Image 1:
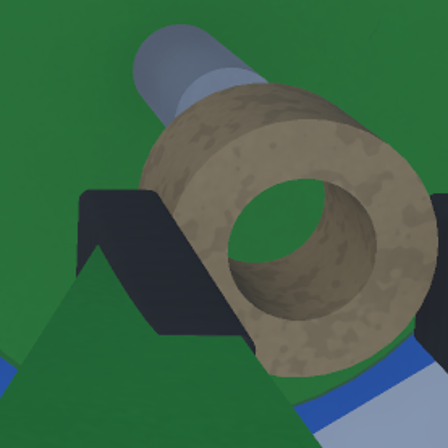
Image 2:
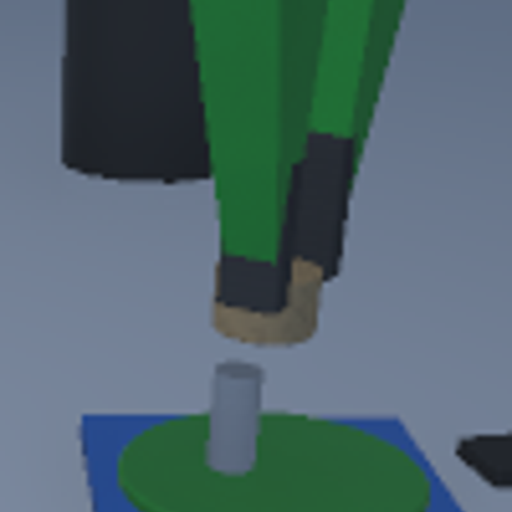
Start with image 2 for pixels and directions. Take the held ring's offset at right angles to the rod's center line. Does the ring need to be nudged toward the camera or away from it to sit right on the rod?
Away from it

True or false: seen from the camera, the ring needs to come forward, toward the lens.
False

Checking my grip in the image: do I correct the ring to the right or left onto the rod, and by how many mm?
Left, 4 mm

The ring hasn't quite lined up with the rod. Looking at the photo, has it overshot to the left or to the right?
It has overshot to the right.

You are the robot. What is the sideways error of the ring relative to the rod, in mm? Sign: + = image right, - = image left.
+4 mm
